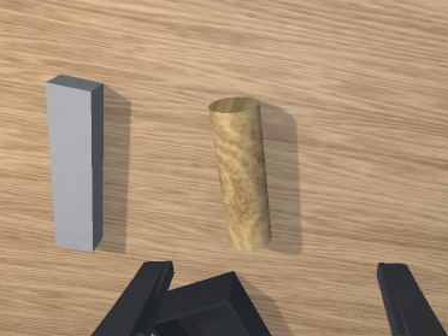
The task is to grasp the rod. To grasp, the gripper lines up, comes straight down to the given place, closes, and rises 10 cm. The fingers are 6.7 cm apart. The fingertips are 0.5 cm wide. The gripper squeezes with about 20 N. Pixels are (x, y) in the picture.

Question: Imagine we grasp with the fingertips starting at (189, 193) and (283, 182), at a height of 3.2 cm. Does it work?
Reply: No.
